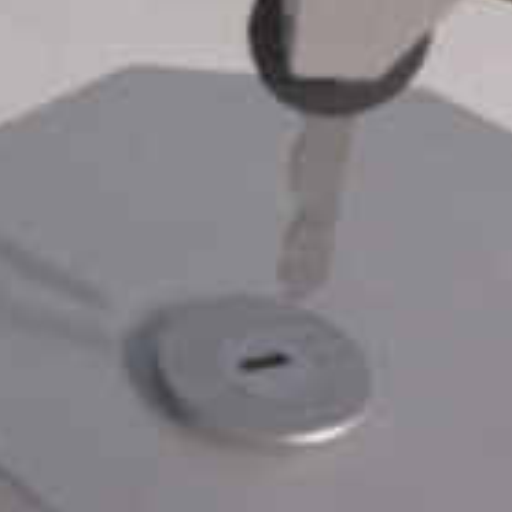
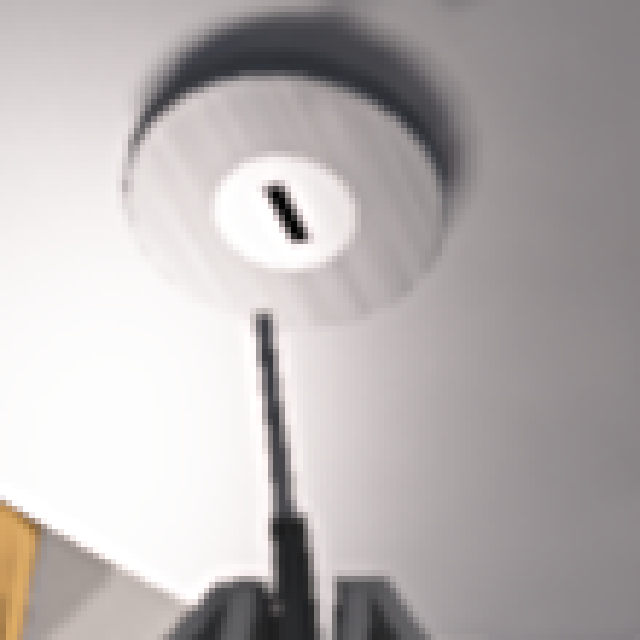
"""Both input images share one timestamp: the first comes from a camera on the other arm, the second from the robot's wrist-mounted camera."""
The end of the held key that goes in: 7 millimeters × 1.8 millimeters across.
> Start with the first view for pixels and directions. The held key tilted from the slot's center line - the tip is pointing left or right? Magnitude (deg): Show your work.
Tip at [295, 297]
30 mm back along its center line: [329, 90]
If it were straight, that would be at [345, 107]
The difference has a component of 19.5 px left
At about 8.26 px/mm, that's 19.5 / 8.26 = 2.4 mm
Its back end leans asin(2.4 / 30) = 5° that way, so its tip points right
So: 5° right
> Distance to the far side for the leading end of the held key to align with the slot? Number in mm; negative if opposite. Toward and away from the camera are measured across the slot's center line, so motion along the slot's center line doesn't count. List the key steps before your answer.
The first view: tip at [295, 297], slot at [264, 362]
The second view: tip at [263, 319], slot at [286, 213]
Let g be the gap along the axis, d the offset away from the first view's camera, and s the offset to the right in the first view
s ≈ 1.7 mm
In the first view it looks 9.5 mm out along the axis: 0.78 g + 0.63 d = 9.5
In the second view it looks -1.2 mm across the axis (right is positive): 0.98 d - 0.19 s = -1.2
Solving: g = 12.9 mm, d = -0.9 mm
So: 0.9
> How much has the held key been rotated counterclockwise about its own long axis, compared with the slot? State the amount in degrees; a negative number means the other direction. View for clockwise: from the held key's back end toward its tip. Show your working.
Across its tip, its midline runs from [287, 296] to [303, 297]
Matched to the slot, that would run from [288, 298] to [301, 296]
So it's rolled about 21° clockwise
So: -21
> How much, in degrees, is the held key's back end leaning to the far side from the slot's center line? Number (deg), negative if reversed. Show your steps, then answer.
Tip at [295, 297]
30 mm back along its center line: [329, 90]
If it were straight, that would be at [345, 107]
The difference has a component of 15.6 px to the far side
At about 4.08 px/mm, that's 15.6 / 4.08 = 3.8 mm
Its back end leans asin(3.8 / 30) = 7° that way, so its tip points to the near side
So: 7
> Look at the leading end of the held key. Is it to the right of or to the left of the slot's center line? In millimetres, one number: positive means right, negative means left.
1.7
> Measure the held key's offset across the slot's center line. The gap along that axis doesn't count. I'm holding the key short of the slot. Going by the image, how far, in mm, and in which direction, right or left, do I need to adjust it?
1.7 mm, left
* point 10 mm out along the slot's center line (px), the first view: [279, 306]
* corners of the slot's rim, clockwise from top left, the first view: [236, 361], [284, 352], [293, 363], [245, 373]
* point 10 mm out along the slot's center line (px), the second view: [280, 286]
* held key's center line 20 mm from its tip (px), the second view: [281, 484]
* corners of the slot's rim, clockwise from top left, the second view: [258, 186], [282, 179], [314, 240], [290, 246]
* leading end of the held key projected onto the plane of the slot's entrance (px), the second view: [273, 224]
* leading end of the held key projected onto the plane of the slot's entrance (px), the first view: [276, 369]
